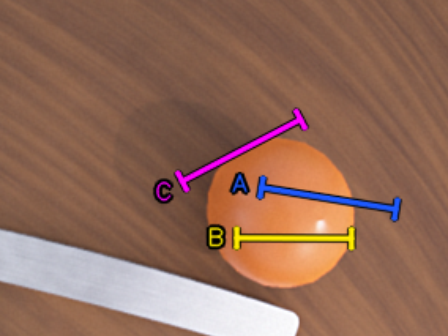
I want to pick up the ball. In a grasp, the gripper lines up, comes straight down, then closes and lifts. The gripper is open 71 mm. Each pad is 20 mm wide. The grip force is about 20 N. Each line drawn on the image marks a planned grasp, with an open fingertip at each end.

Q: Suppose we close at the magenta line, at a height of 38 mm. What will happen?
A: It slips out as the fingers close.
